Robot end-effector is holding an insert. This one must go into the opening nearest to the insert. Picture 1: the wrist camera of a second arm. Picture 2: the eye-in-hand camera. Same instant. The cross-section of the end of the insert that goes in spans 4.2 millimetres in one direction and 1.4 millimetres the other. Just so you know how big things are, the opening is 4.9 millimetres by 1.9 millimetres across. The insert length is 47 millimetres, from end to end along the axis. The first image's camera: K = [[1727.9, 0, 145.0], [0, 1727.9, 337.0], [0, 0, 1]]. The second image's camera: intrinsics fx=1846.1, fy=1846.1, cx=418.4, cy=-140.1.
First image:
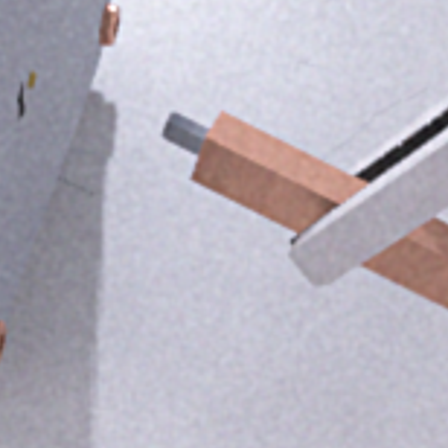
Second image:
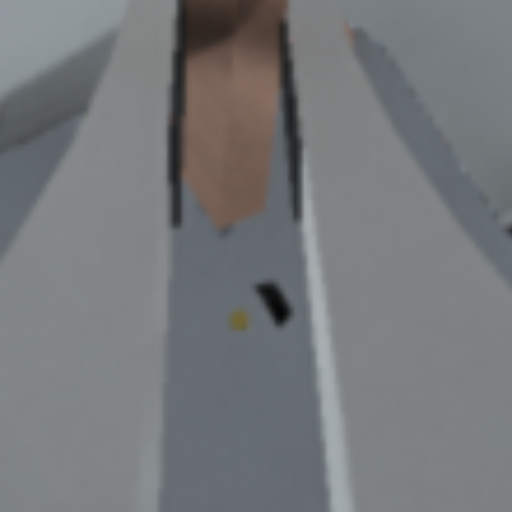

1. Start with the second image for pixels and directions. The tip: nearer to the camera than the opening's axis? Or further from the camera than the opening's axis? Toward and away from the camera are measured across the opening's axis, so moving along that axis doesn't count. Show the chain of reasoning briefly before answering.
The second image: tip at (215, 224), opening at (275, 301)
The first image: tip at (165, 125), opening at (21, 103)
Let g be the gap along the axis, d the offset away from the second image's camera, and s the offset to the right in the second image
s ≈ -5.2 mm
In the second image it looks 6.8 mm out along the axis: 0.36 g + 0.93 d + 0.04 s = 6.8
In the first image it looks 16.9 mm out along the axis: 0.98 g + 0.08 d - 0.21 s = 16.9
Solving: g = 16.0 mm, d = 1.3 mm
Answer: further
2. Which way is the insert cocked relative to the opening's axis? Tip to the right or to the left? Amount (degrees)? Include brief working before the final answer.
Tip at (215, 224)
20 mm back along its center line: (229, 71)
If it were straight, that would be at (208, 125)
The difference has a component of 21.7 px to the right
At about 12.33 px/mm, that's 21.7 / 12.33 = 1.8 mm
Its rear end leans asin(1.8 / 20) = 5° that way, so its tip points to the left
Answer: left, 5°
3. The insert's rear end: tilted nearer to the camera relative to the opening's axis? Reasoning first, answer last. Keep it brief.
If it were straight, the insert would be seen about 23° from end-on
It's seen about 38° from end-on
Its rear end leans 38 - 23 = 15° further from the camera, so its tip points nearer to the camera
Answer: no
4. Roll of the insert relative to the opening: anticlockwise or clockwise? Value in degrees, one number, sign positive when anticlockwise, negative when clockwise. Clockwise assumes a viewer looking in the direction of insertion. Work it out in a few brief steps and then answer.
Across its tip, its midline runs from (210, 227) to (221, 222)
Matched to the opening, that would run from (210, 227) to (221, 222)
So it's rolled about 0°
Answer: 0
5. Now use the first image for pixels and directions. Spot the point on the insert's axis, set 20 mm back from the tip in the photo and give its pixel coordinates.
(319, 202)
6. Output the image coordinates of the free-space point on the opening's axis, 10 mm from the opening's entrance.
(105, 119)
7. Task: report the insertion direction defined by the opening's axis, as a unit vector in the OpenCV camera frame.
[-0.97, -0.20, 0.13]
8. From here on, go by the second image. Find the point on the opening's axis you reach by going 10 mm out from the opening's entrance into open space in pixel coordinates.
(274, 262)
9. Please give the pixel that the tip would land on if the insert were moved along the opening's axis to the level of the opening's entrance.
(220, 291)
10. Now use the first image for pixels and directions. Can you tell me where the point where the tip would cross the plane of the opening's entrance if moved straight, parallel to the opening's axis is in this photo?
(31, 100)
